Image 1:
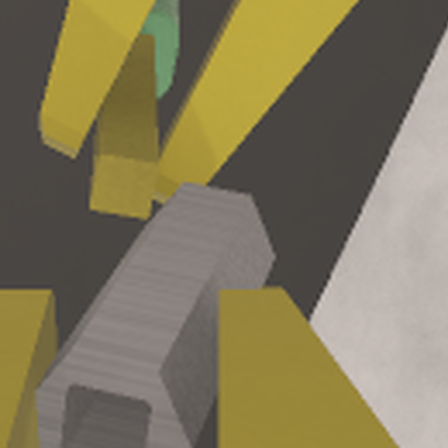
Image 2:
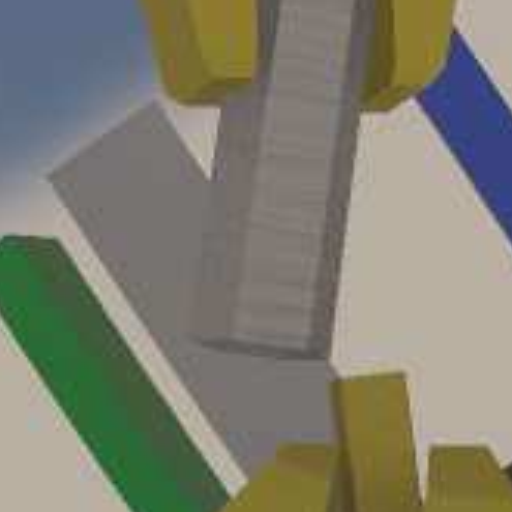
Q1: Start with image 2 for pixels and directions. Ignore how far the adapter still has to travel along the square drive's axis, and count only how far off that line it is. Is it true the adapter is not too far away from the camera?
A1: No

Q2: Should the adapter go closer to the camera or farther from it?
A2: Closer

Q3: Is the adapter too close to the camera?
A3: No.

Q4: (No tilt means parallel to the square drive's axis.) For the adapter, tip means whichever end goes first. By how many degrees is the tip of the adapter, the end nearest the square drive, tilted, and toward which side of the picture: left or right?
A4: 14° to the left

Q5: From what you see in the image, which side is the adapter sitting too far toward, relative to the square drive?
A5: The left

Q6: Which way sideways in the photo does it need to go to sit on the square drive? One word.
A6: right

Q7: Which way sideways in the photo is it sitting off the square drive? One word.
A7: left

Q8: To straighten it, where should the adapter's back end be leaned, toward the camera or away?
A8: It should be leaned toward the camera.

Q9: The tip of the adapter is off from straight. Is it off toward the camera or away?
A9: toward
